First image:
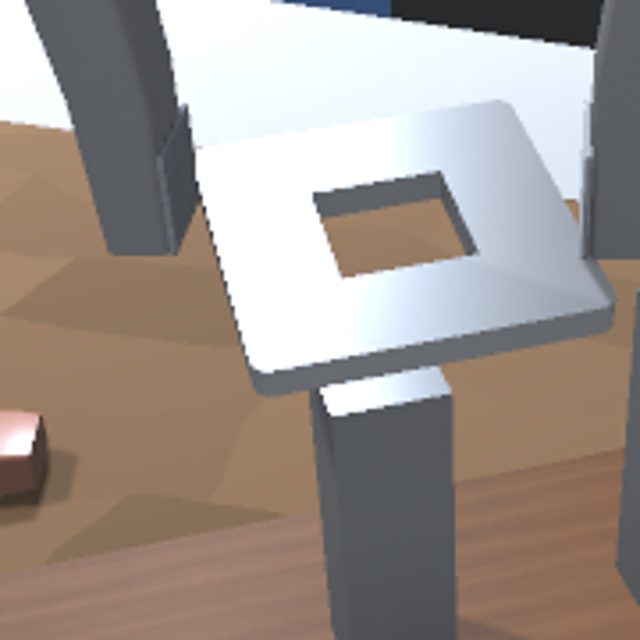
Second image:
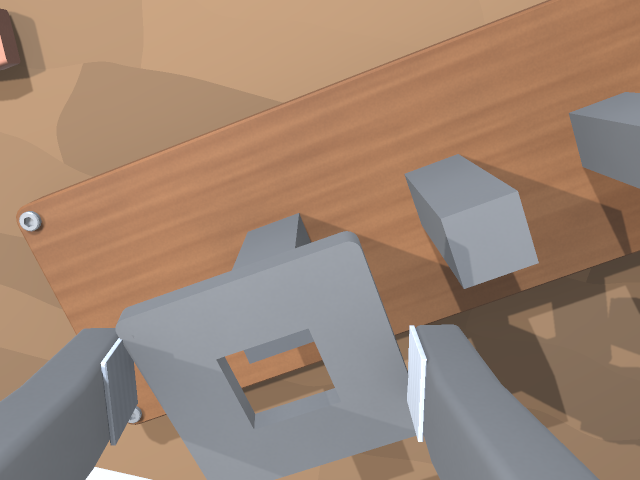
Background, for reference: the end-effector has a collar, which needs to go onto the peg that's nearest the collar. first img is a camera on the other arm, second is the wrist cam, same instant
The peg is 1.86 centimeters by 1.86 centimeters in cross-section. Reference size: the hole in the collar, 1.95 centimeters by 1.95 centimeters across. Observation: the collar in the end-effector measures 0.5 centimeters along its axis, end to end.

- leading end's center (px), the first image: (393, 250)
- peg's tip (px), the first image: (376, 370)
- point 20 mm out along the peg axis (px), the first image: (369, 256)
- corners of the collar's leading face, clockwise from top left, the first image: (193, 177), (506, 125), (618, 332), (256, 402)
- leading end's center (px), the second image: (280, 366)
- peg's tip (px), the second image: (270, 319)
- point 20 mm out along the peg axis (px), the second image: (263, 357)
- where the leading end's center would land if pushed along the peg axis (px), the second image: (285, 324)
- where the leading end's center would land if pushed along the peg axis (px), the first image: (399, 376)

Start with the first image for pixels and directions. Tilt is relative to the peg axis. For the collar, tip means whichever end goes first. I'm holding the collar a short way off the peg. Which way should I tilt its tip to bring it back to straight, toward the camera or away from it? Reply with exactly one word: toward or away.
toward

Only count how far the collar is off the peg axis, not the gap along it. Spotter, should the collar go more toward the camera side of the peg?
No

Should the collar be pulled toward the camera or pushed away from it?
pushed

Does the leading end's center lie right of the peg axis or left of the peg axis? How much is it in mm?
right, 3.4 mm

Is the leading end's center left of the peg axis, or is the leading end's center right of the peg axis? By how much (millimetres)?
right, 3.4 mm

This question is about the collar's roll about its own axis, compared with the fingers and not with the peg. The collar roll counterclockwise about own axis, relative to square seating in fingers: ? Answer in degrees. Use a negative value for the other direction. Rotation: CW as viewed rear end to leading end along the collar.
20

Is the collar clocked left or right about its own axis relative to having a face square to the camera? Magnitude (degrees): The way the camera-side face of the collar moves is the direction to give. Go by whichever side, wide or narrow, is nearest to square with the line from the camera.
right, 14°

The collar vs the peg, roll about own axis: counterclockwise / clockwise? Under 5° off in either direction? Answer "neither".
neither

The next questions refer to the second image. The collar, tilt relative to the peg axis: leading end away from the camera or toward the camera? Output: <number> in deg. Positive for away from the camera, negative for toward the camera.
-9

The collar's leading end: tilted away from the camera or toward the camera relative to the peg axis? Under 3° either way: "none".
toward
